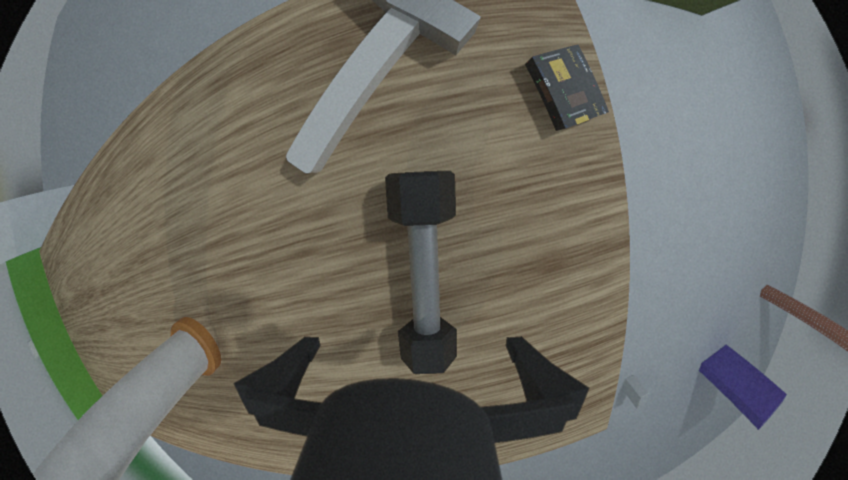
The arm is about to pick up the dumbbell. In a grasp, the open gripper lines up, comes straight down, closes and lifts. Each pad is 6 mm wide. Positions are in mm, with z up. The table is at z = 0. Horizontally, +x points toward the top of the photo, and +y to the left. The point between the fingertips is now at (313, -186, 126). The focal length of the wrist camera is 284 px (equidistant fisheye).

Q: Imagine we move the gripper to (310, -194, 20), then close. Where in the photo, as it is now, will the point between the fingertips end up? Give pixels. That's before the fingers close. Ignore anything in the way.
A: (427, 276)

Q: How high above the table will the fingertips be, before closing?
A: 20 mm

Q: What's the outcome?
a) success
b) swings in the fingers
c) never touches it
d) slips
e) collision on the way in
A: a

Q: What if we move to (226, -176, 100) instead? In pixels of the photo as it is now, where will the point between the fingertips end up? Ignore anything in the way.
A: (402, 414)

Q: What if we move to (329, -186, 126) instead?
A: (410, 319)
